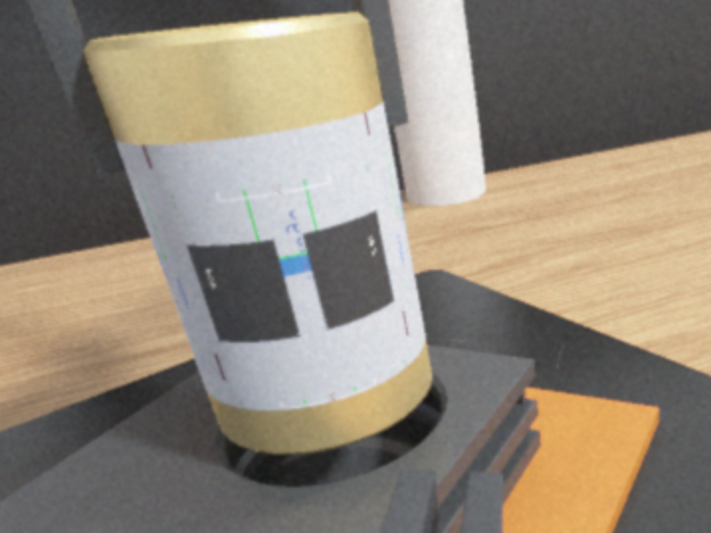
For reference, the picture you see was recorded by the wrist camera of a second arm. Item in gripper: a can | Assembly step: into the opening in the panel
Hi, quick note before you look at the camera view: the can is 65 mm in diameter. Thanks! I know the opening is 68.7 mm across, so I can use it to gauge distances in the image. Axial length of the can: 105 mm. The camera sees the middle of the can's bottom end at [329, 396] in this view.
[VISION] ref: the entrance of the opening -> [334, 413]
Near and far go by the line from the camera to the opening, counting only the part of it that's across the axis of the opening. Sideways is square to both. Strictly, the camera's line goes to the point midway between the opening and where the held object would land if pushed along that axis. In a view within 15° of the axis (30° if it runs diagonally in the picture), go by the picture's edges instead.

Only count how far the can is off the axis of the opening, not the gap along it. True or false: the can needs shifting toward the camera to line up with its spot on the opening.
False

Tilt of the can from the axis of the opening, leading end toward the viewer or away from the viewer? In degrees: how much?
toward, 1 degree

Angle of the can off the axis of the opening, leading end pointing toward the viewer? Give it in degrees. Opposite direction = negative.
1
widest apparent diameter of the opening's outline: 224 px
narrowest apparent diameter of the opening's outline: 112 px
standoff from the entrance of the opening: 8 mm
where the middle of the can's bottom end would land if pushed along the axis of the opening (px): [334, 416]
